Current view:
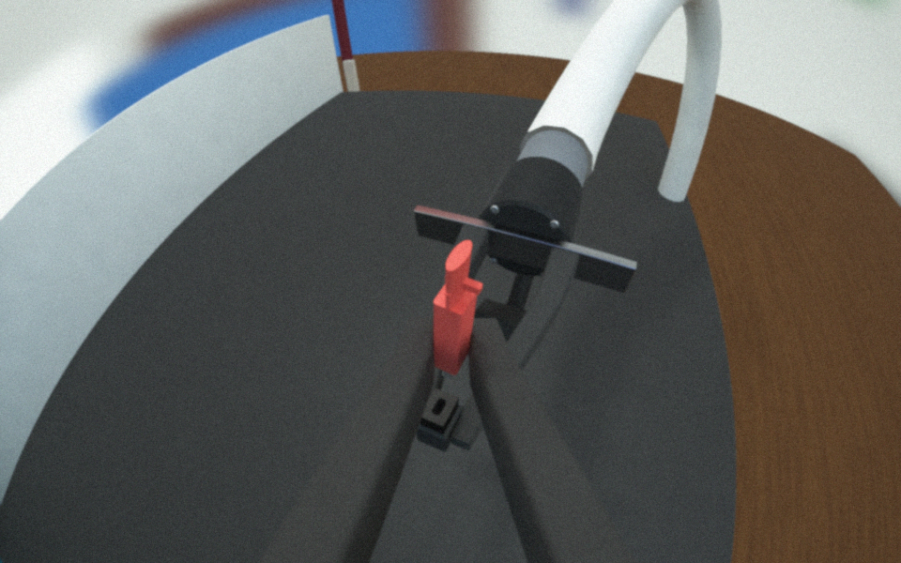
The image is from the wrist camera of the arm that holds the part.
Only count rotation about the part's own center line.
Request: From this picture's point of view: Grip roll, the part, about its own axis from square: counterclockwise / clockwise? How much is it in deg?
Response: Clockwise, 26°

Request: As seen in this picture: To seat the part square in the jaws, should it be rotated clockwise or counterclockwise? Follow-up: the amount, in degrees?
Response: Counterclockwise, 26°
